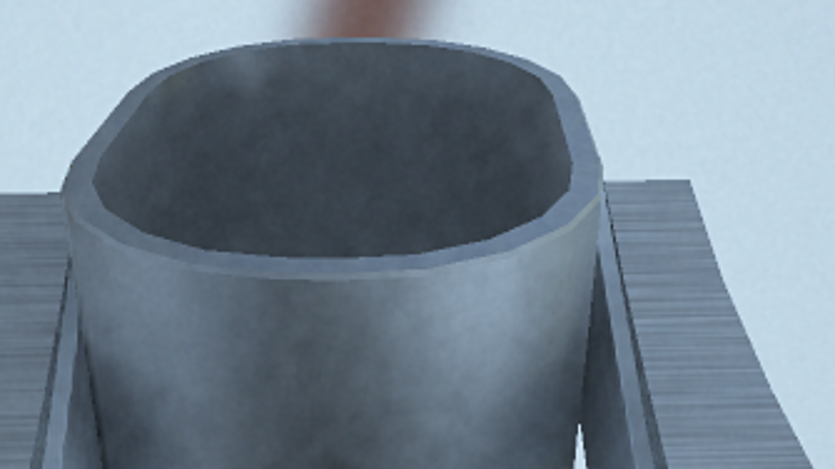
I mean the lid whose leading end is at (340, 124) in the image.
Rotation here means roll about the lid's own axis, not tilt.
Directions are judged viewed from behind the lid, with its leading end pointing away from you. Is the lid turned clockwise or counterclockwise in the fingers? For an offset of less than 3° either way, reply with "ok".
Counterclockwise
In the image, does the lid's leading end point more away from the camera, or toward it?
Toward
